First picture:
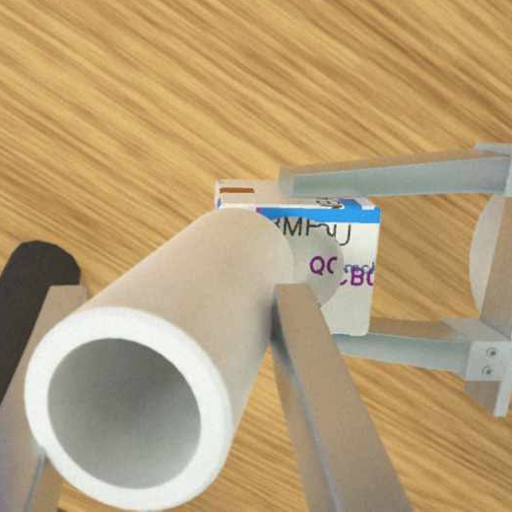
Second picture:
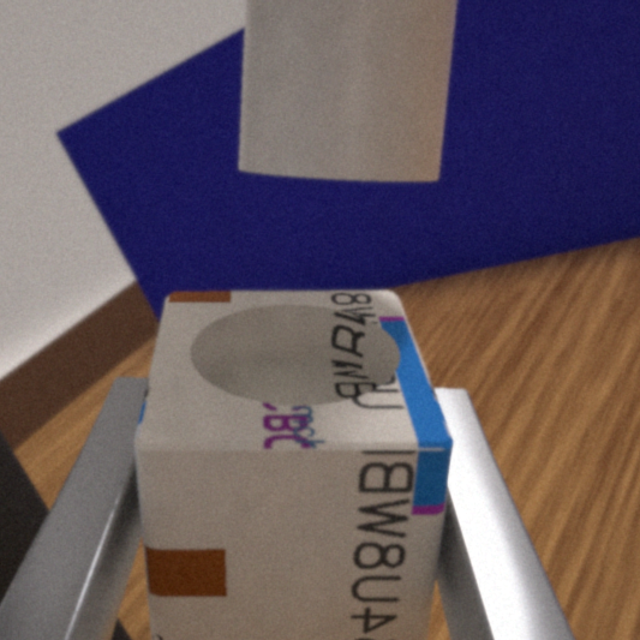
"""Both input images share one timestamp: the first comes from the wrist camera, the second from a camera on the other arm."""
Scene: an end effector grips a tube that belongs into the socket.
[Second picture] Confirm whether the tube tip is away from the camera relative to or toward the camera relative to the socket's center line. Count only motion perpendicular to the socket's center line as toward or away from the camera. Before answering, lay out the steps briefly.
The second picture: leading end at [337, 173], socket at [294, 349]
The first picture: leading end at [233, 265], socket at [290, 268]
Let g be the gap along the axis, d the offset away from the second picture's camera, and s the offset to the right in the second picture
s ≈ 6.8 mm
In the second picture it looks 33.4 mm out along the axis: 0.88 g + 0.48 d - 0.01 s = 33.4
In the first picture it looks -15.9 mm across the axis (right is positive): -0.87 d + 0.49 s = -15.9
Solving: g = 26.0 mm, d = 22.1 mm
Answer: away
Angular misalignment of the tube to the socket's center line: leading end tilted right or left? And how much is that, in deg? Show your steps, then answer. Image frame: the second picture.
Leading end at [337, 173]
20 mm back along its center line: [345, 62]
If it were straight, that would be at [342, 63]
The difference has a component of 3.6 px right
At about 5.57 px/mm, that's 3.6 / 5.57 = 0.6 mm
Its rear end leans asin(0.6 / 20) = 2° that way, so its leading end points left
Answer: left, 2 deg
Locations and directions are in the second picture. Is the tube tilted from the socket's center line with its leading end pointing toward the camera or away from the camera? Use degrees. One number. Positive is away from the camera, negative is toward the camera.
-13
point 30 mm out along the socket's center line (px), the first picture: [302, 297]
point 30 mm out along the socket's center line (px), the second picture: [298, 188]
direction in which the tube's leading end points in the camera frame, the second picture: [-0.04, 0.97, 0.25]
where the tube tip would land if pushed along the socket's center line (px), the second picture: [331, 298]
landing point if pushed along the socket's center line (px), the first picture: [230, 243]
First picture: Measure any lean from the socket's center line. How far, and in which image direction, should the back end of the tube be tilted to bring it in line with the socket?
11° to the right
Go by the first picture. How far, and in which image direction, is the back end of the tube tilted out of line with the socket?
11° to the left
